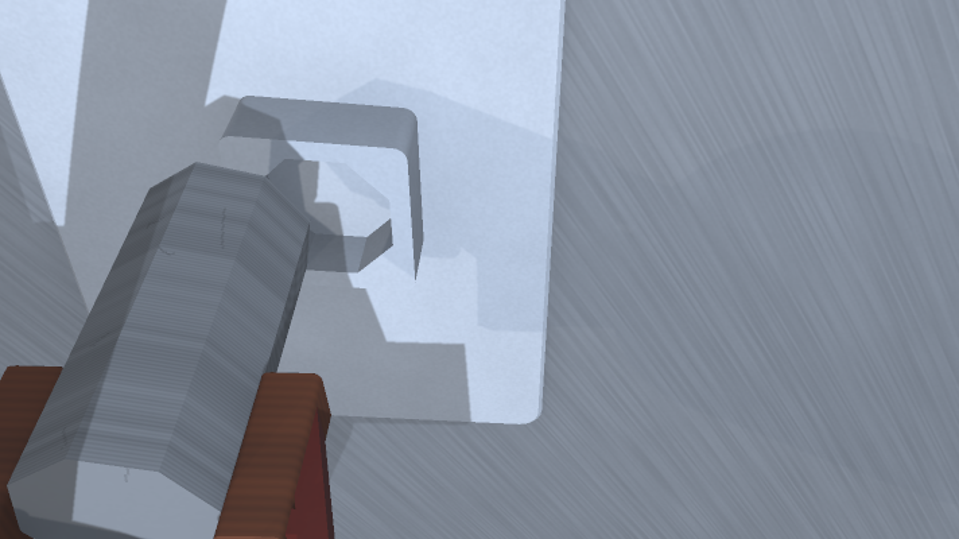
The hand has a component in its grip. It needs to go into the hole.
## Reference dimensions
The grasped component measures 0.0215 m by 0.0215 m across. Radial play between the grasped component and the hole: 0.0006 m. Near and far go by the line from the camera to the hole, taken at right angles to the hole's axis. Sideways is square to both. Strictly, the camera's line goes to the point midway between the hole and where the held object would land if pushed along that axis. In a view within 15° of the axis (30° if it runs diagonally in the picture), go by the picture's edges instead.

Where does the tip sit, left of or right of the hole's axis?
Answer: Left
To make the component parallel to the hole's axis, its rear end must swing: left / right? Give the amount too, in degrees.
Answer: 1° left
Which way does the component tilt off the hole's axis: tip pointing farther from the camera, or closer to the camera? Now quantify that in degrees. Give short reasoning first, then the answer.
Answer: If it were straight, the component would be seen about 40° from end-on
It's seen about 43° from end-on
Its rear end leans 43 - 40 = 3° farther from the camera, so its tip points closer to the camera
=> 3° closer
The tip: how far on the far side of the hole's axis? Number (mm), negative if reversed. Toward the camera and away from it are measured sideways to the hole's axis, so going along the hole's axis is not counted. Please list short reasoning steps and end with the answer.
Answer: Tip at (231, 228), hole at (323, 218)
Gap along the axis ≈ 21.3 mm
Pushed straight in, it lands at (265, 149)
Its miss has a component of 43.3 px closer to the camera
Scale that way ≈ 4.88 px/mm
Offset = 43.3 / 4.88 = 8.9 mm
=> -8.9
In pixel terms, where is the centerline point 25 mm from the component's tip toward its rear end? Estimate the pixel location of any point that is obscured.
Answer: (184, 354)
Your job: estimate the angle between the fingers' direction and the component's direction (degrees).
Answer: 0
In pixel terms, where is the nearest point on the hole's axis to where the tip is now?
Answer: (296, 299)
